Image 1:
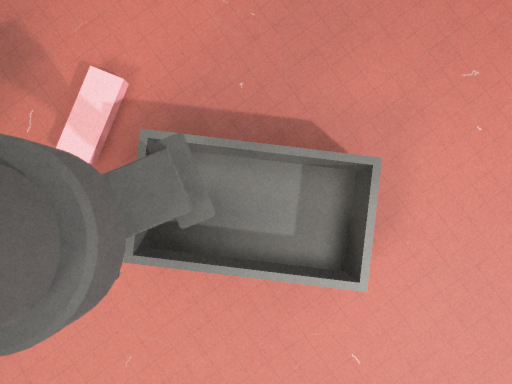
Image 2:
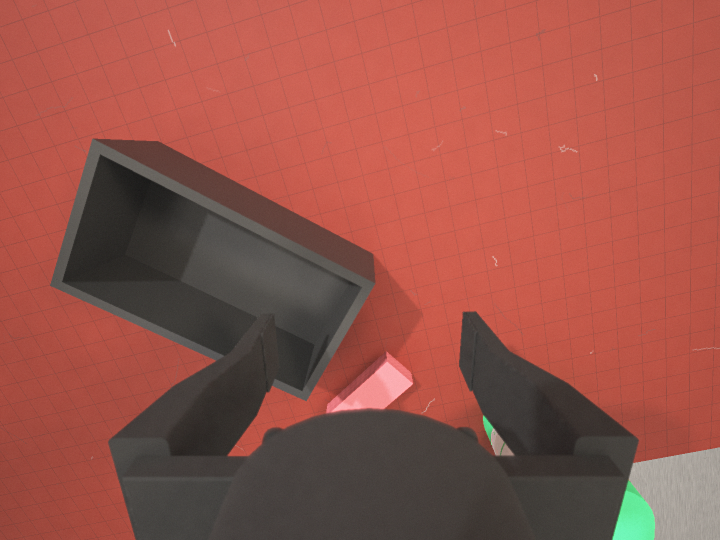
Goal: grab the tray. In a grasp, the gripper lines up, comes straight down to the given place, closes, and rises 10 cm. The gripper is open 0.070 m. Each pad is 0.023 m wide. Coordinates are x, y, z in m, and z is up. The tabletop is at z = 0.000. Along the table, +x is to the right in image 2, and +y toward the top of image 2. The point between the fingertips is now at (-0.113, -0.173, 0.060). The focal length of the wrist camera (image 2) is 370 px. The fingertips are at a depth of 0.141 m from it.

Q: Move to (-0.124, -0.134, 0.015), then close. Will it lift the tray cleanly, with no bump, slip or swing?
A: No

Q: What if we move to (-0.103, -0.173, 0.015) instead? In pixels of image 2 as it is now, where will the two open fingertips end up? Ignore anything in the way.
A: (318, 296) and (459, 295)
